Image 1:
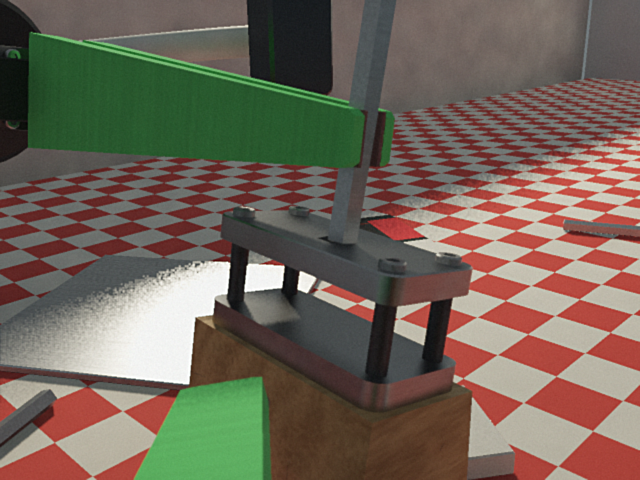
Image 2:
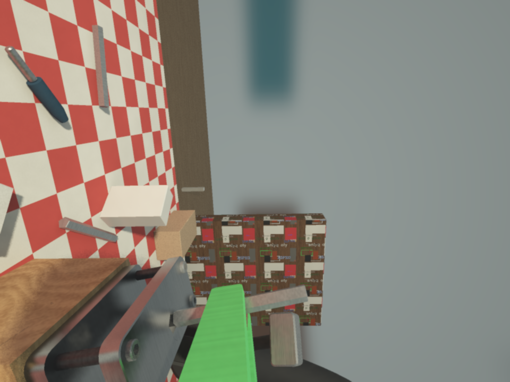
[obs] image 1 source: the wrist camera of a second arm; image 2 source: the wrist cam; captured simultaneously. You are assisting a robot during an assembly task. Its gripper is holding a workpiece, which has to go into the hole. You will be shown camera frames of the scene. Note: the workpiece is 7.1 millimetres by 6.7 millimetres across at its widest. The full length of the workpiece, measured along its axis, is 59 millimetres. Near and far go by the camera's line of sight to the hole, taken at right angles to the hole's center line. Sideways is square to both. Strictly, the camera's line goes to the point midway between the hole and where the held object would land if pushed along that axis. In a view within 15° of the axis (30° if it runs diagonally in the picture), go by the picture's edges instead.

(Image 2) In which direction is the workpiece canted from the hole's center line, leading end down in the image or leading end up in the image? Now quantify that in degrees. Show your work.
Leading end at [175, 318]
50 mm back along its center line: [286, 296]
If it were straight, that would be at [286, 299]
The difference has a component of 3.3 px up in the image
At about 2.51 px/mm, that's 3.3 / 2.51 = 1.3 mm
Its back end leans asin(1.3 / 50) = 1° that way, so its leading end points down in the image
Final answer: down, 1°
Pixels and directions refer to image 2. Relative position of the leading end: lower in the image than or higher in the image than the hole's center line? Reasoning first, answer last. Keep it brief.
Leading end at [175, 318], hole at [172, 322]
Gap along the axis ≈ 0.2 mm
Pushed straight in, it lands at [175, 318]
Its miss has a component of 3.6 px up in the image
Scale that way ≈ 2.5 px/mm
Offset = 3.6 / 2.5 = 1.4 mm
Final answer: higher
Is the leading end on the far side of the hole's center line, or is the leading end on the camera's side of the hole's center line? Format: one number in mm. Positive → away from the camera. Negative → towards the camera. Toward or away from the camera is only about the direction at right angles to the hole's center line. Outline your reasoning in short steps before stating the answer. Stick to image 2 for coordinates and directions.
Image 2: leading end at [175, 318], hole at [172, 322]
Image 1: leading end at [342, 241], hole at [334, 239]
Let g be the gap along the axis, d the offset away from image 2's camera, and s the offset downward in image 2
s ≈ -1.4 mm
In image 2 it looks 1.2 mm out along the axis: 0.92 g + 0.4 d = 1.2
In image 1 it looks -0.2 mm out along the axis: 0.98 g - 0.2 d - 0.04 s = -0.2
Solving: g = 0.2 mm, d = 2.5 mm
Final answer: 2.5
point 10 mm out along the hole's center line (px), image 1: [339, 200]
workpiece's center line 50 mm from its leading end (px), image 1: [375, 31]
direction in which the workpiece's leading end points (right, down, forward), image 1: [-0.15, 0.97, 0.19]
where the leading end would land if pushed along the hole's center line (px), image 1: [341, 242]
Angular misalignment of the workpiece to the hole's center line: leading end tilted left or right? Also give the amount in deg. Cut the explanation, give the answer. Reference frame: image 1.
left, 1°
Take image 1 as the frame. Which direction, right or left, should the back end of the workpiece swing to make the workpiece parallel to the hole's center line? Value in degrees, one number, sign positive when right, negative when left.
-1
